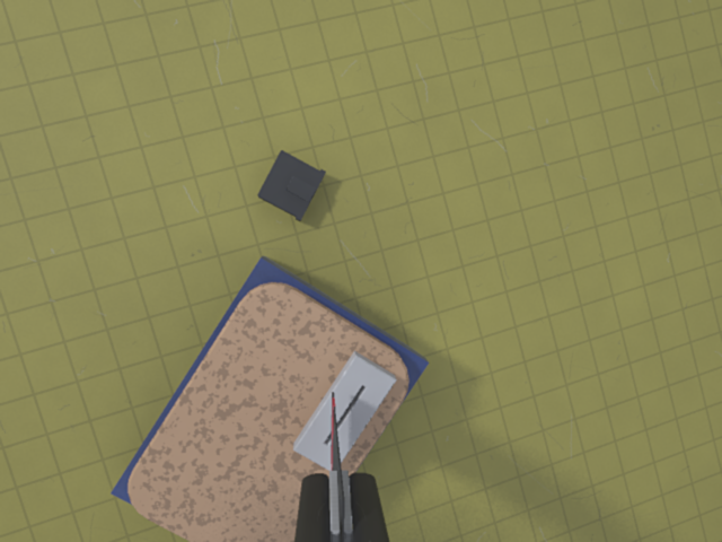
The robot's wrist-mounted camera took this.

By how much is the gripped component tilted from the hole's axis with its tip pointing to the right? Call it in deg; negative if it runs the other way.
0
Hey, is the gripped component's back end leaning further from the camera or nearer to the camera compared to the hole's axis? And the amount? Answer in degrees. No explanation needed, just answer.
1° further
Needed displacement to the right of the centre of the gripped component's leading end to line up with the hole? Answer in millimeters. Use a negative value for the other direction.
4.0
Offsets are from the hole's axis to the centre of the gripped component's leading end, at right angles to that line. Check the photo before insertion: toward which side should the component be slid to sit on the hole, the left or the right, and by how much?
The right, 4.0 mm
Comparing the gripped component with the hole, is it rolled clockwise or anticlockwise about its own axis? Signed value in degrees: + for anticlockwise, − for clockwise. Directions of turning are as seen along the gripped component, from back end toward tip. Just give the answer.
32
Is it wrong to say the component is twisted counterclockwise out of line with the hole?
No
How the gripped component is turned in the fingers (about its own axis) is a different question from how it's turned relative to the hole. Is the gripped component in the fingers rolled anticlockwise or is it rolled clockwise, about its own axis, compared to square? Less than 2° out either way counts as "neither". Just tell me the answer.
neither
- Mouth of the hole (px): (344, 415)
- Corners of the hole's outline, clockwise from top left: (362, 385), (365, 387), (327, 445), (324, 443)
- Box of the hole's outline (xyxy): [324, 385, 365, 445]
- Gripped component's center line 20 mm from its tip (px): (335, 461)
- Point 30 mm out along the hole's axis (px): (351, 466)
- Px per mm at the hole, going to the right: 3.3
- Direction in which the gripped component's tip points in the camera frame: [-0.09, -0.14, 0.99]
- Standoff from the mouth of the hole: 5.3 mm
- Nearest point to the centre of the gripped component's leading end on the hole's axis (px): (345, 423)
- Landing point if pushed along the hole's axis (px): (331, 418)
